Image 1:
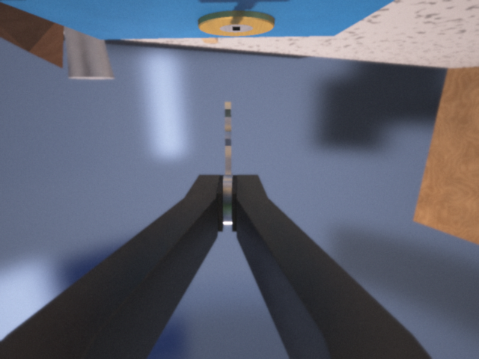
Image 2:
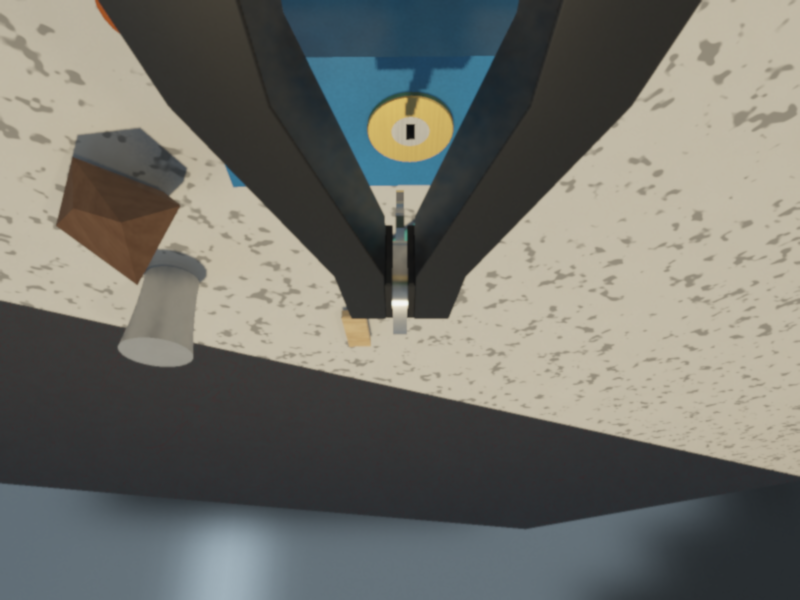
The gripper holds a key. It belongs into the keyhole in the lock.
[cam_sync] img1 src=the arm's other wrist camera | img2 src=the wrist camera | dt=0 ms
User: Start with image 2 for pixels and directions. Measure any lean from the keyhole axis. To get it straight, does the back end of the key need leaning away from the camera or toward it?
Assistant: Away from the camera
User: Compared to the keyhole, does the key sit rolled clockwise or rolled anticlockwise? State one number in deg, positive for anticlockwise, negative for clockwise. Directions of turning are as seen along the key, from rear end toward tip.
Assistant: 0
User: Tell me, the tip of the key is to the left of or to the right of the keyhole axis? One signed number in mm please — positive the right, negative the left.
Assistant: -4
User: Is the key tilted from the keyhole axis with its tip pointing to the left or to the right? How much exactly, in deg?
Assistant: 0 degrees
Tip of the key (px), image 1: [228, 102]
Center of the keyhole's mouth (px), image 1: [236, 28]
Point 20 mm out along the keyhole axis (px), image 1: [237, 86]
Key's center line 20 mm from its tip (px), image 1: [228, 153]
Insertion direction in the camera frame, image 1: [-0.01, -0.95, -0.32]
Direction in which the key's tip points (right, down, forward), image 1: [0.00, -0.99, -0.13]
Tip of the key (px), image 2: [400, 192]
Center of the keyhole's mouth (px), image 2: [410, 131]
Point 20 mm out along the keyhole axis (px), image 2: [411, 179]
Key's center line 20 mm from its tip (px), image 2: [400, 238]
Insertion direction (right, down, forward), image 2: [-0.01, -0.87, 0.50]
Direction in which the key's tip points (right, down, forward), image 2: [0.00, -0.75, 0.66]
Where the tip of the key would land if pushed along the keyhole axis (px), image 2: [398, 129]
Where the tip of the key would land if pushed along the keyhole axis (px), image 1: [226, 28]
